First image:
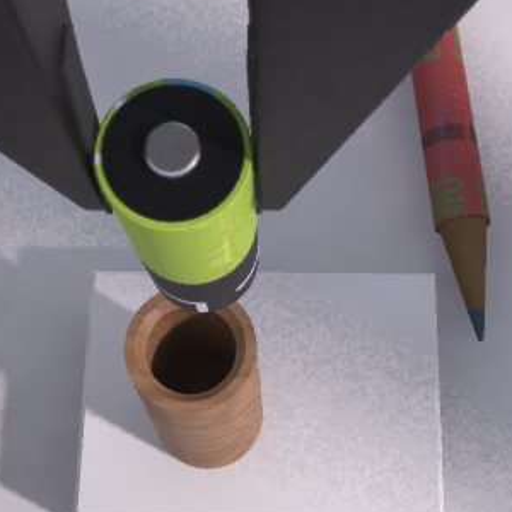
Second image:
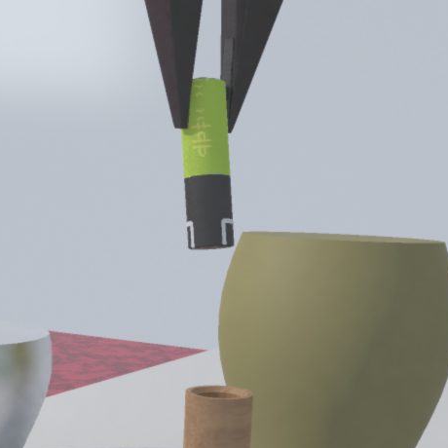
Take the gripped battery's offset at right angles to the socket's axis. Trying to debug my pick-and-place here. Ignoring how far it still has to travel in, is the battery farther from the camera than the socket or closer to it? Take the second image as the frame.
Closer
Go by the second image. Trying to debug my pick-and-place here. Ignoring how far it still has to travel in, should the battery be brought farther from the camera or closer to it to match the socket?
Farther
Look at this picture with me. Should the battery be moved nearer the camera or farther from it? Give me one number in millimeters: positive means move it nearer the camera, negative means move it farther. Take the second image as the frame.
-2.5 mm
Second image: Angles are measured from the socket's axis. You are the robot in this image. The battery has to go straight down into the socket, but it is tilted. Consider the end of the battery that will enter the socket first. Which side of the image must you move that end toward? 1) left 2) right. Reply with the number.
1
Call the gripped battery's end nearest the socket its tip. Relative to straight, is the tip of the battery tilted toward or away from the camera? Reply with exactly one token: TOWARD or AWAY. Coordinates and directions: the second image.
TOWARD
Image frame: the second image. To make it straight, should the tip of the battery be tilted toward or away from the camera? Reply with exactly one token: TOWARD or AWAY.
AWAY
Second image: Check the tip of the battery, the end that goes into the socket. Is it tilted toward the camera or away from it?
Toward the camera
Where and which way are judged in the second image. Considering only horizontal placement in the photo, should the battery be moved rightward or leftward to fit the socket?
It should be moved rightward.
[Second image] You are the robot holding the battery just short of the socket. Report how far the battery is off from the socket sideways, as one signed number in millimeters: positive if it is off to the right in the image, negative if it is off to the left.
-4.7 mm
